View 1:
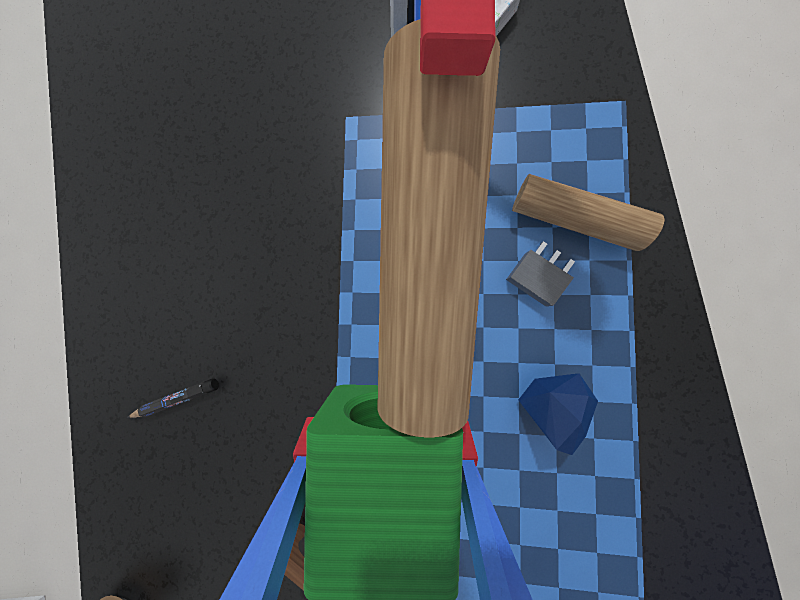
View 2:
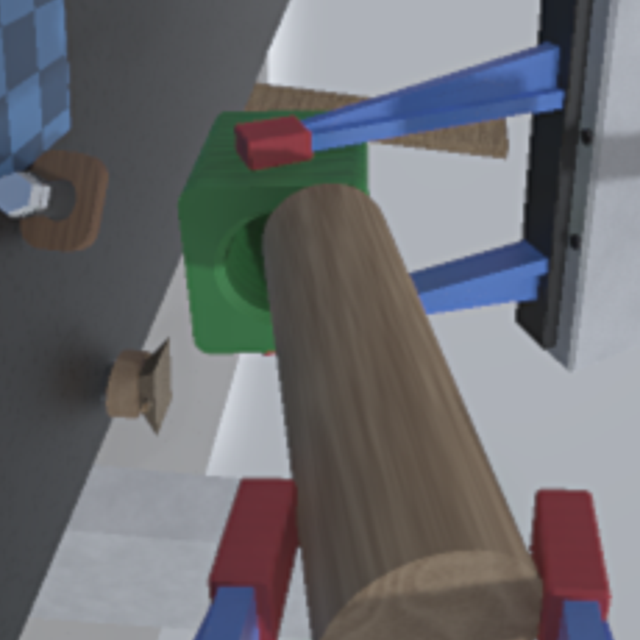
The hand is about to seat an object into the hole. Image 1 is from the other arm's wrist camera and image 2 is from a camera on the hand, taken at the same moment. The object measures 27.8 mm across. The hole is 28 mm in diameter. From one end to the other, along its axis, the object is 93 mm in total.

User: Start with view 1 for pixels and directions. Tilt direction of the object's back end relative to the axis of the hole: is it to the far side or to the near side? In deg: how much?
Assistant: Near side, 10°
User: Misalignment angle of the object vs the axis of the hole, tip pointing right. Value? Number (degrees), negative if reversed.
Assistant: -1
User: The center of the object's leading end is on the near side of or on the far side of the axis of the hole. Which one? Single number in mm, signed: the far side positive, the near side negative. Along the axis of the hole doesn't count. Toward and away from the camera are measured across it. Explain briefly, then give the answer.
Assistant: View 1: tip at [422, 407], hole at [390, 406]
View 2: tip at [326, 239], hole at [285, 269]
Let g be the gap along the axis, d the offset away from view 1's camera, and s the offset to the right in view 1
s ≈ 10.4 mm
In view 1 it looks 0.1 mm out along the axis: 0.93 g + 0.38 d - 0.02 s = 0.1
In view 2 it looks 7.9 mm across the axis (right is positive): -0.99 d - 0.14 s = 7.9
Solving: g = 4.2 mm, d = -9.5 mm
So: -9.5
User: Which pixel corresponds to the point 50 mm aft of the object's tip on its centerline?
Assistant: [431, 241]
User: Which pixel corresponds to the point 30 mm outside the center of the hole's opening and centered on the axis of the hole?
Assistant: [392, 320]
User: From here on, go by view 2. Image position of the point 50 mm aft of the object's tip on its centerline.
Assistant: [367, 389]
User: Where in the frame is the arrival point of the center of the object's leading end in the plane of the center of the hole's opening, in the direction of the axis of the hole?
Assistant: [326, 230]
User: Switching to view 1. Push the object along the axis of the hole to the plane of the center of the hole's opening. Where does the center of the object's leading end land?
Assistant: [422, 420]
